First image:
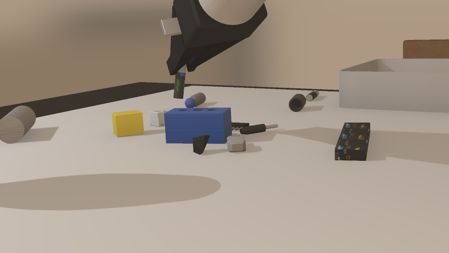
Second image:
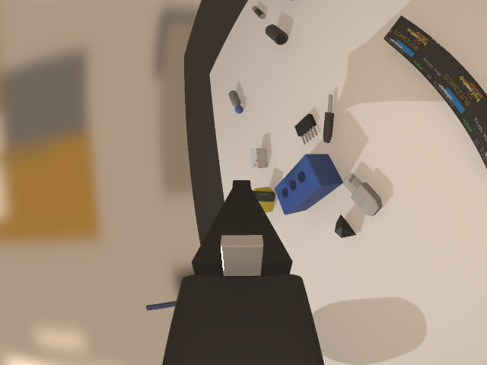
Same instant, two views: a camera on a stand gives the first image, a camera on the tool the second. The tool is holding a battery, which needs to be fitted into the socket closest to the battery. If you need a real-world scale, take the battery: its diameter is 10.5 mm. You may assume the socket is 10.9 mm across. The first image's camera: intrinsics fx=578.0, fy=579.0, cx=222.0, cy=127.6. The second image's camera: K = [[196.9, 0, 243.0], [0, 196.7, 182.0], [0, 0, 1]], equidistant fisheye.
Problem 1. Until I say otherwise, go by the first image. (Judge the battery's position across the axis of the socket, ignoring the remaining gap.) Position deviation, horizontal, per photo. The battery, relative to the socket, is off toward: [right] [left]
Left
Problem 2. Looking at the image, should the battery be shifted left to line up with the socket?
No
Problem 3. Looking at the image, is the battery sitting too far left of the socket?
Yes
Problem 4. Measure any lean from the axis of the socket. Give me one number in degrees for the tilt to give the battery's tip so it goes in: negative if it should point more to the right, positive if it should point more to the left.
-9°
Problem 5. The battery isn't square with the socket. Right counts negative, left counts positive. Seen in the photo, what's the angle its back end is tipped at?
-9°
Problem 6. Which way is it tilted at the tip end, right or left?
left
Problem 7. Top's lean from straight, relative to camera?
4° away from the camera.
